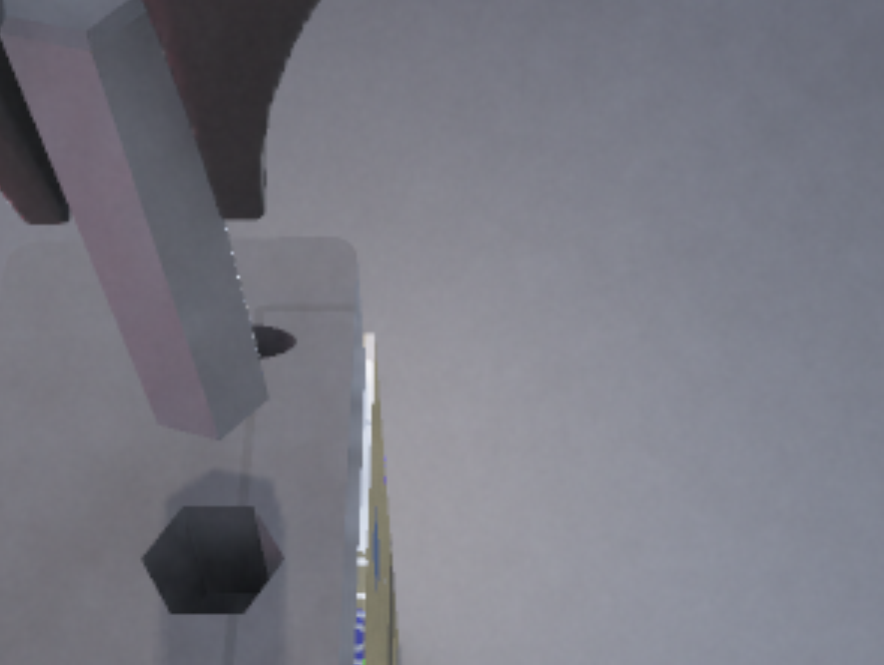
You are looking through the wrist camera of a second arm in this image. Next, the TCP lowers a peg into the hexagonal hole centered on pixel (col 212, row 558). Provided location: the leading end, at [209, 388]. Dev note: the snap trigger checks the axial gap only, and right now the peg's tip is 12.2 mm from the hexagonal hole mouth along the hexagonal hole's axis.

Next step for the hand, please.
Tilt the peg's tail end 3 degrees right and 9 degrees away from the camera, pivoting on its leading end. Twist it 16 degrees counterclockwise, as seen from its tail end. Move the peg 4 mm left and 16 mm toward the camera. Then slide it straight in.
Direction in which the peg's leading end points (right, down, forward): [0.06, 0.40, 0.92]
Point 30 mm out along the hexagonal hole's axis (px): [171, 405]
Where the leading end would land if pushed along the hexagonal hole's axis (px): [222, 448]
